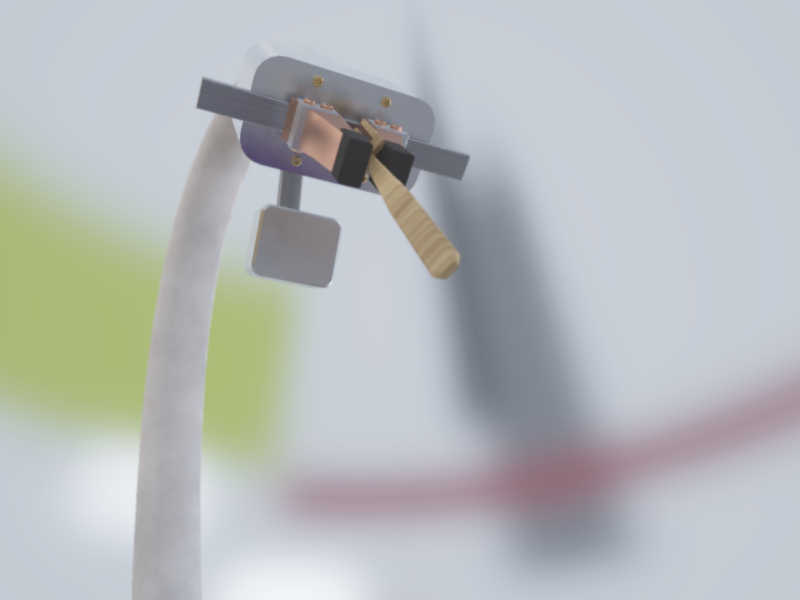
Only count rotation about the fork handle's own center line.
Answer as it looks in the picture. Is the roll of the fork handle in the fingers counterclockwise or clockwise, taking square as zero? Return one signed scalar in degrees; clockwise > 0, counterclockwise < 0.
+26
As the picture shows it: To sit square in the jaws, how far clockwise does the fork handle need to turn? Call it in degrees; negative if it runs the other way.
-26
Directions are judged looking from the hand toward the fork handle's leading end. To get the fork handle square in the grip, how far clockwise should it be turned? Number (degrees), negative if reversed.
+26
